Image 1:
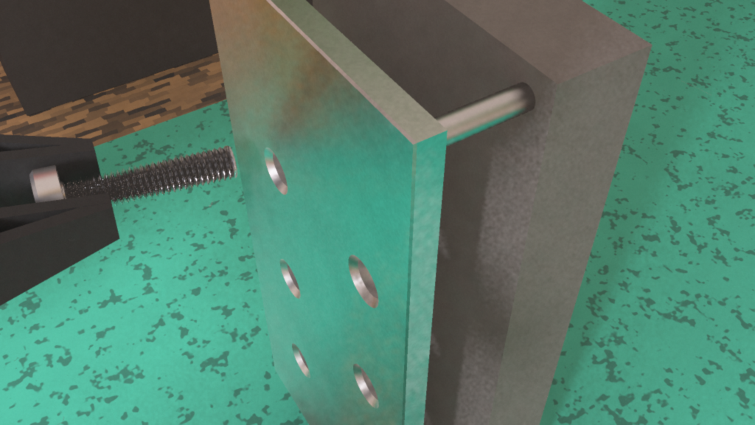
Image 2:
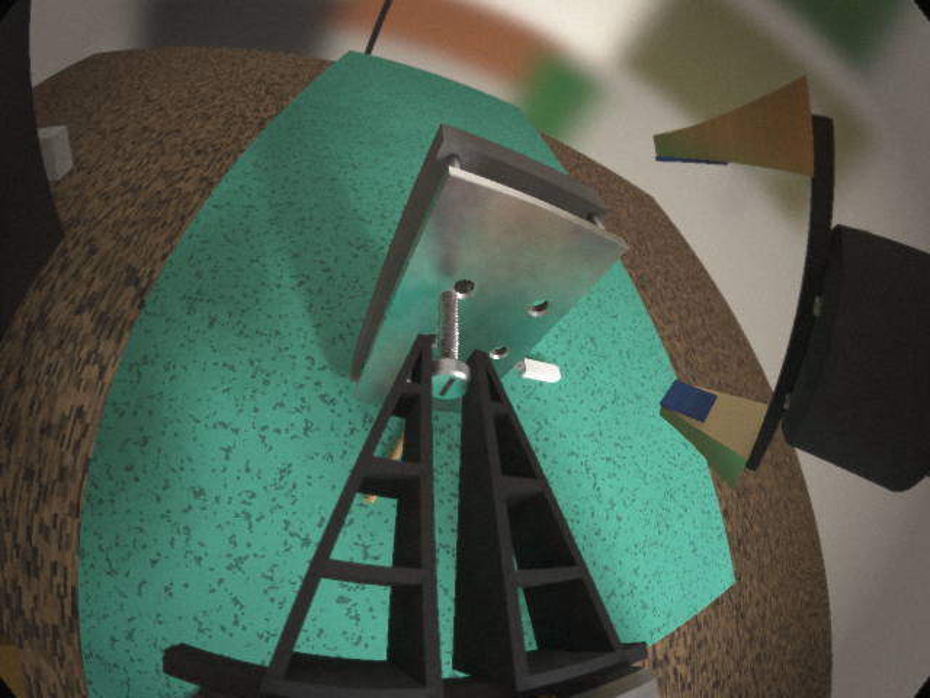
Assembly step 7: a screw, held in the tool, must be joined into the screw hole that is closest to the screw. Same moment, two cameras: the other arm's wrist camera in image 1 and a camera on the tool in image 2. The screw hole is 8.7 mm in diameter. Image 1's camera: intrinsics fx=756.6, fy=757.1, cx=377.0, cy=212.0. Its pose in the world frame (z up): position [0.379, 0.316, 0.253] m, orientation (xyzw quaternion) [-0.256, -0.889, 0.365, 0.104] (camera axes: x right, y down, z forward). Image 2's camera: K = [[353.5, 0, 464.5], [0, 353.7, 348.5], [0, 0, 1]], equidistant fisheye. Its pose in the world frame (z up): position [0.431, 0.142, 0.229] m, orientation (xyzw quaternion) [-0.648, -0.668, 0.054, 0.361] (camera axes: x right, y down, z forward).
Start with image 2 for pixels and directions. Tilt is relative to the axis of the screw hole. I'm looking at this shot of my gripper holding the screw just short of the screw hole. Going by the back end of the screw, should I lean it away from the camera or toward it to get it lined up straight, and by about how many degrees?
Away from the camera, 7°
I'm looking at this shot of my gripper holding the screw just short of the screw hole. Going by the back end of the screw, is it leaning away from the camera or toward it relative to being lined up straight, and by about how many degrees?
Toward the camera, 7°
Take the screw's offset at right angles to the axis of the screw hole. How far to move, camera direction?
4.1 mm away from the camera.
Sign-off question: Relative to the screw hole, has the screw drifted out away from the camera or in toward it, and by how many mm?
In toward the camera, 4.1 mm
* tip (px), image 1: [232, 161]
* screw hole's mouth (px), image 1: [275, 171]
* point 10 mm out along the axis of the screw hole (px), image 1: [235, 187]
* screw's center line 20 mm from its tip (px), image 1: [144, 181]
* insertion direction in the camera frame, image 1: [0.85, -0.38, 0.37]
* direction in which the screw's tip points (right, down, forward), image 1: [0.90, -0.24, 0.35]
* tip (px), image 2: [448, 297]
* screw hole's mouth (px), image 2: [464, 289]
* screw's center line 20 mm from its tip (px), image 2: [447, 334]
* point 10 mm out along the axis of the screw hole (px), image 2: [466, 307]
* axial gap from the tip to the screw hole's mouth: 7.2 mm
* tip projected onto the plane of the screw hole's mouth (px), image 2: [447, 284]
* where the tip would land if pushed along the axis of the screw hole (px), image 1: [260, 150]
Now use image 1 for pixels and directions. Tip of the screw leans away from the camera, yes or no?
No
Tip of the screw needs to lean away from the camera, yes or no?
Yes
